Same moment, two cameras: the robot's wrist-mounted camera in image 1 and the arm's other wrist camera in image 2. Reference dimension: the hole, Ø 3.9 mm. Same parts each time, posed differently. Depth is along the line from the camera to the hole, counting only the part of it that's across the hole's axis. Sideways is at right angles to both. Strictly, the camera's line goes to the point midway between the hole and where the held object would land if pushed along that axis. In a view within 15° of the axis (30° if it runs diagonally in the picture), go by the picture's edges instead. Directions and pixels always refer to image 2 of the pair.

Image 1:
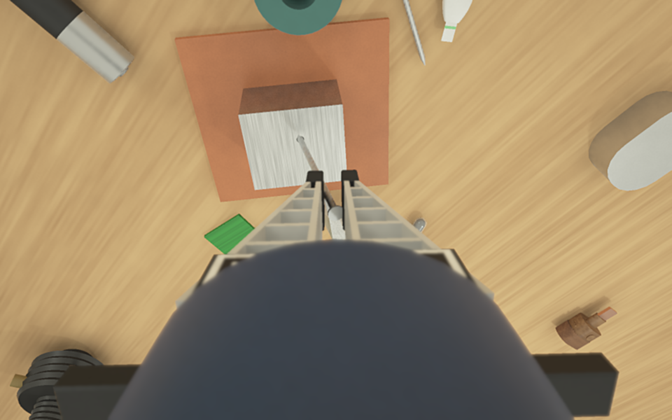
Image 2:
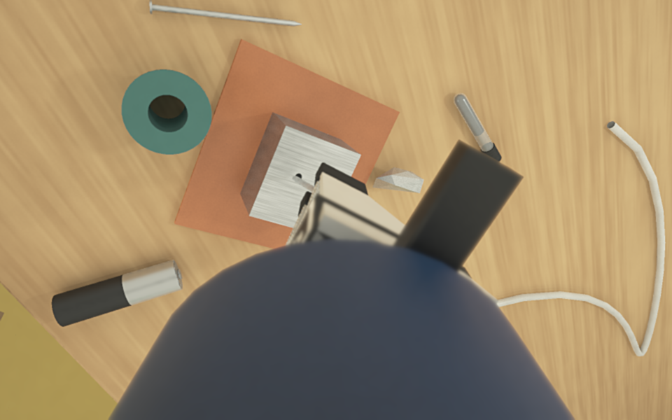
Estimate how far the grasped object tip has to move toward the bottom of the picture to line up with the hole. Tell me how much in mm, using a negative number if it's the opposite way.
0.8

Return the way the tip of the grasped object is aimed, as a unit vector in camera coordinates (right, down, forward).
[-0.33, -0.21, 0.92]

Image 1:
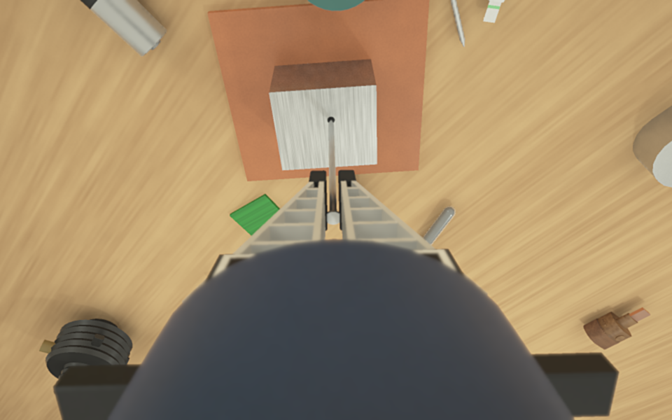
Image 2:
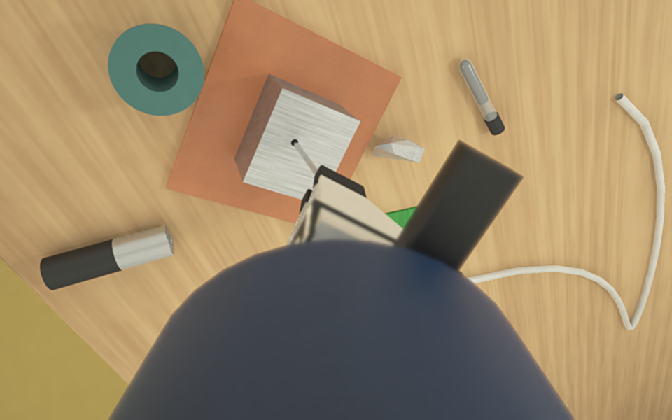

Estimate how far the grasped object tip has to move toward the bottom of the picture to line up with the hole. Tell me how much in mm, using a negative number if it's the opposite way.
0.0

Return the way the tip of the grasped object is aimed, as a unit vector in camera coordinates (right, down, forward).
[-0.33, -0.47, 0.82]

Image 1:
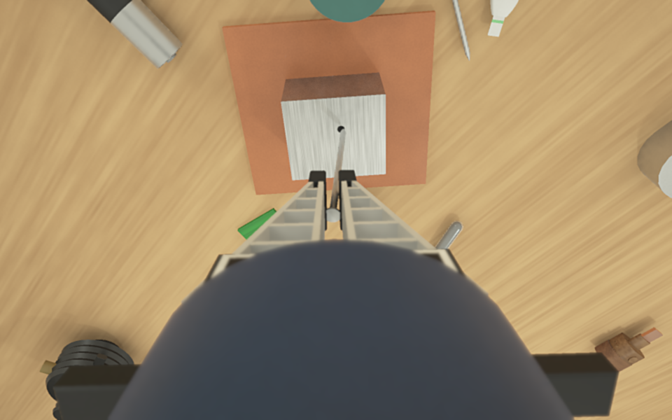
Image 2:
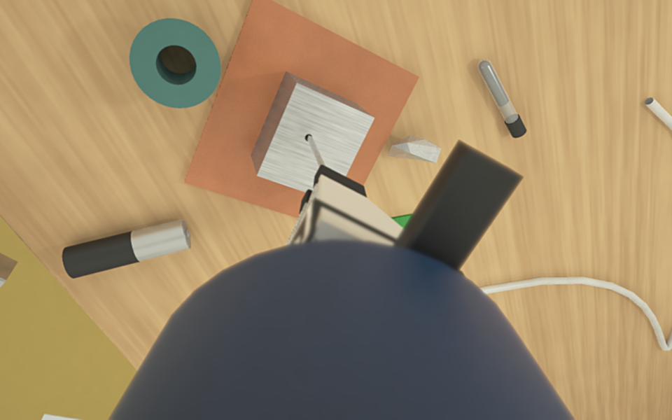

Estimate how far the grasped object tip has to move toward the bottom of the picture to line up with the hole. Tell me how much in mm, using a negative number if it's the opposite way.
1.6

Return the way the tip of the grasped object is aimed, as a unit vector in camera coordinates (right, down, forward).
[-0.22, -0.51, 0.83]

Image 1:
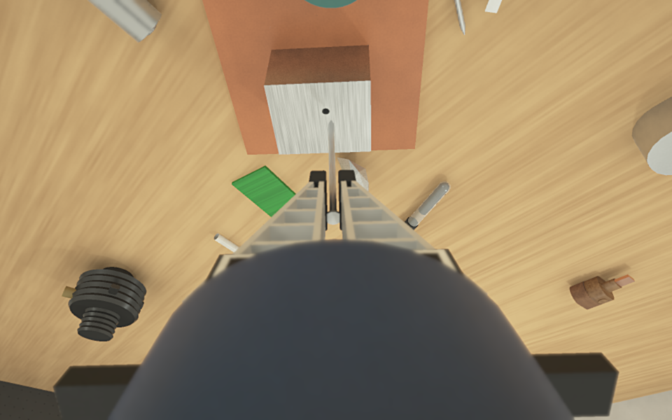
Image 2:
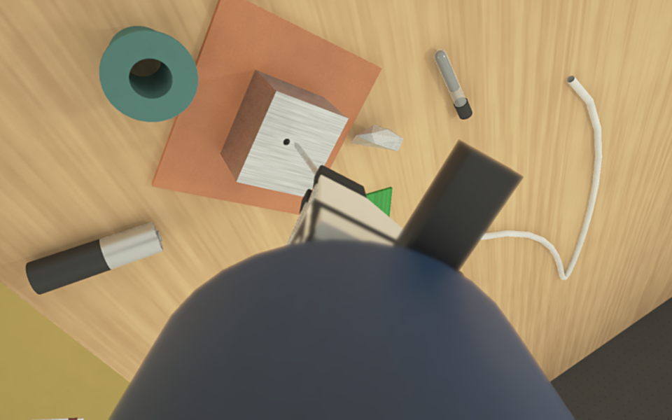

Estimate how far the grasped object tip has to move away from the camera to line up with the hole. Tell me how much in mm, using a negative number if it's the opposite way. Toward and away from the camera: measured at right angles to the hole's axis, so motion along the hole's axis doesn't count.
0.4

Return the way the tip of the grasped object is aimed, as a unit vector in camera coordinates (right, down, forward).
[-0.33, -0.47, 0.82]

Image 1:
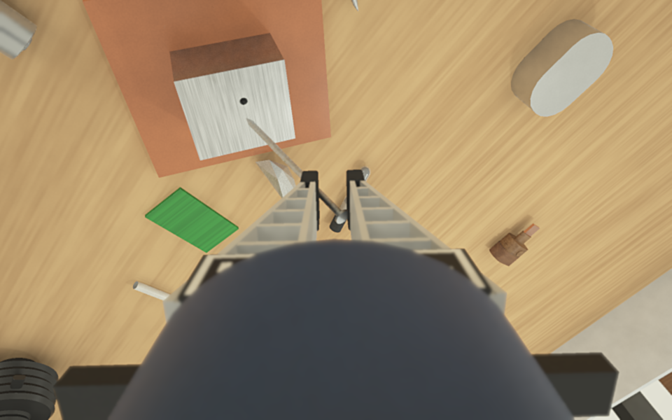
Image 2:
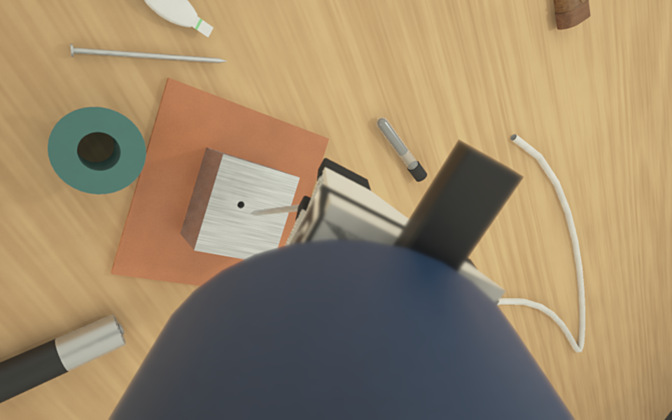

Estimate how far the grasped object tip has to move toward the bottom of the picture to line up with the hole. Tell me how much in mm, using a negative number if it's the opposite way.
-1.5

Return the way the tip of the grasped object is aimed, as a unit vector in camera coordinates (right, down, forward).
[-0.66, 0.07, 0.75]
